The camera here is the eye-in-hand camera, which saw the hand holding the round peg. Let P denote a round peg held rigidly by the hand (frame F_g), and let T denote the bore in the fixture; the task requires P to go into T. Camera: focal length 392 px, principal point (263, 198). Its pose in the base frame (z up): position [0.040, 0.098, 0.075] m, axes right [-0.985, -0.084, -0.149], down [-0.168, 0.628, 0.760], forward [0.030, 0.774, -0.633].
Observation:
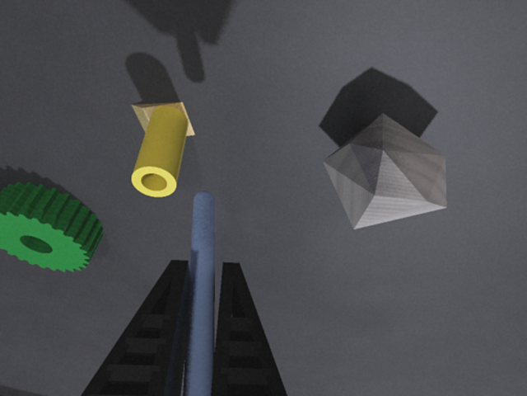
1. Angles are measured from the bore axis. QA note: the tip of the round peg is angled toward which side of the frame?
Left
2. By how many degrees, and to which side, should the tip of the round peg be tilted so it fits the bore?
4° to the right
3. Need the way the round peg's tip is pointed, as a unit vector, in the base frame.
[0.22, 0.04, -0.97]
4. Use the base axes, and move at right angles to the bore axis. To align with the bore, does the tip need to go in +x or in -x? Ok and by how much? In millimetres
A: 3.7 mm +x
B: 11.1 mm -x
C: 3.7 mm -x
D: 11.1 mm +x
D
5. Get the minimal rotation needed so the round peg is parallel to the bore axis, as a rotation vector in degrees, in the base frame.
[0, 4, 0]
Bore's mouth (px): (154, 182)
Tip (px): (204, 193)
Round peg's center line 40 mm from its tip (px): (198, 393)
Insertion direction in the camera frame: [0.00, -0.75, 0.66]
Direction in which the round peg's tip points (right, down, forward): [-0.08, -0.75, 0.65]
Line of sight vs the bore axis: 49°
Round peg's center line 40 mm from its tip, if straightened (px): (177, 394)
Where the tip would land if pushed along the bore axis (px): (205, 185)
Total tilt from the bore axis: 4°
